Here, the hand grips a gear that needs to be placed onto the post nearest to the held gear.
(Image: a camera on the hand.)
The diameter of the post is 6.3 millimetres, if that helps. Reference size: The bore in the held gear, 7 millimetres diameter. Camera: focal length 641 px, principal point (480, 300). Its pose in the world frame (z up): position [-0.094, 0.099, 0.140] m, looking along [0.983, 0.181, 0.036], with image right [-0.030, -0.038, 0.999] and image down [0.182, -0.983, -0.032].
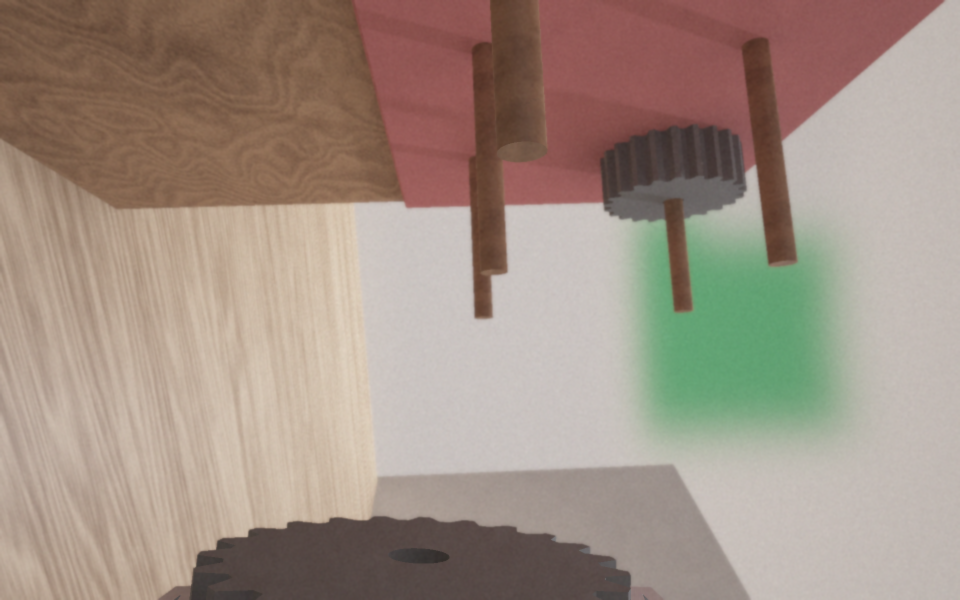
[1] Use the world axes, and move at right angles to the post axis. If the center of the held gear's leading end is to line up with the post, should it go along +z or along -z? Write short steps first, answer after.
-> Move right ≈ 13.9 mm, along [-0.02, 0.00, 1.00]
Move farther from the camera ≈ -2.2 mm, along [1.00, 0.00, 0.02]
z: 13.9 × 1.0 + -2.2 × 0.02 = 13.9 mm
Final answer: +z

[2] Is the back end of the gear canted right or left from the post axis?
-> Left

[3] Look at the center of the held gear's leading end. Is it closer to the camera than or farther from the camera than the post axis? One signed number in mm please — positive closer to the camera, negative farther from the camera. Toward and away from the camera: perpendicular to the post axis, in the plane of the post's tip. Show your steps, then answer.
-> Leading end at (419, 555), post at (522, 152)
Gap along the axis ≈ 47.0 mm
Pushed straight on, it lands at (411, 163)
Its miss has a component of 7.1 px farther from the camera
Scale that way ≈ 3.2 px/mm
Offset = 7.1 / 3.2 = 2.2 mm
Final answer: -2.2

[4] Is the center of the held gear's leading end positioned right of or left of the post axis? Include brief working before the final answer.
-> Leading end at (419, 555), post at (522, 152)
Gap along the axis ≈ 47.0 mm
Pushed straight on, it lands at (411, 163)
Its miss has a component of 111.2 px left
Scale that way ≈ 8.01 px/mm
Offset = 111.2 / 8.01 = 13.9 mm
Final answer: Left

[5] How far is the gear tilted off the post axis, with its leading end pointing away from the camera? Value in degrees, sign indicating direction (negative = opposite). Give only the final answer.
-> -2

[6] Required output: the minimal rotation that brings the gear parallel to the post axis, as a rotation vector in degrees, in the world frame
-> [-6, 0, -2]

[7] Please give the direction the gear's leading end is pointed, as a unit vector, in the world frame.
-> [-0.03, 0.99, 0.10]

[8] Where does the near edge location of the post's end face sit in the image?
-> (523, 141)

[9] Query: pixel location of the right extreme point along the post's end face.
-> (547, 151)

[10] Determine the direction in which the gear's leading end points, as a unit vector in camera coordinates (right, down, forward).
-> [0.06, -0.99, 0.15]

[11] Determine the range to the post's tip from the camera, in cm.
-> 8.1 cm
